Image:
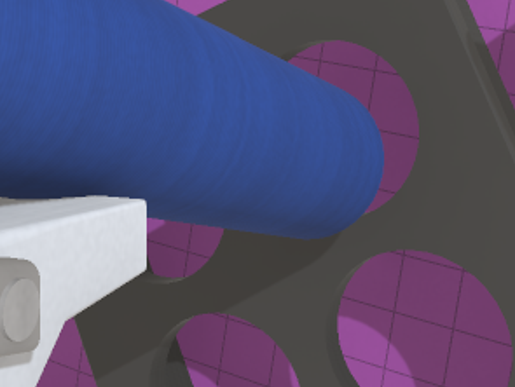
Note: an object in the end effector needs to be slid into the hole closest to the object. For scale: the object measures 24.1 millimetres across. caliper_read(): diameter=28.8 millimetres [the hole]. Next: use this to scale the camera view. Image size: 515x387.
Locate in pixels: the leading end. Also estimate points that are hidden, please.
(306, 159)
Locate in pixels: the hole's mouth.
(329, 129)
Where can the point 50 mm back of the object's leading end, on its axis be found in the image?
(147, 110)
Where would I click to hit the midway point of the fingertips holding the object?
(53, 57)
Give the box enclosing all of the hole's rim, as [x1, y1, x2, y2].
[246, 39, 418, 219]
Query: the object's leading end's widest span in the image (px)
157 px
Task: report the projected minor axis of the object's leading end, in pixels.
148 px
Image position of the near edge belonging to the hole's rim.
(416, 112)
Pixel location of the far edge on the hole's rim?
(248, 145)
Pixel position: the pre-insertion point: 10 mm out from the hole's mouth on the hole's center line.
(306, 133)
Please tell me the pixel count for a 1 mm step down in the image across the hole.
6.3
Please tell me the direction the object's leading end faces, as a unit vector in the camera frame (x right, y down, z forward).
[0.51, 0.19, 0.84]
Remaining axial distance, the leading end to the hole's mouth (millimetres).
8.8 mm
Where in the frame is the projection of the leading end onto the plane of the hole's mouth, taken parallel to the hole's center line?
(326, 155)
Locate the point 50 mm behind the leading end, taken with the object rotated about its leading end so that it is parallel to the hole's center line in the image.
(144, 195)
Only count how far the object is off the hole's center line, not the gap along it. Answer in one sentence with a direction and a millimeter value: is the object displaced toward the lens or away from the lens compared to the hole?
It is displaced 1.3 mm away from the lens.
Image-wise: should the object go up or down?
Up
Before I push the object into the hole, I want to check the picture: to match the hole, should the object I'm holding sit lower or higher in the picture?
higher
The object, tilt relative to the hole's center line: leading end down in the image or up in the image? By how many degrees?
Down, 11 degrees
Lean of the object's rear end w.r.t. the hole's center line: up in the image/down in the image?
Up
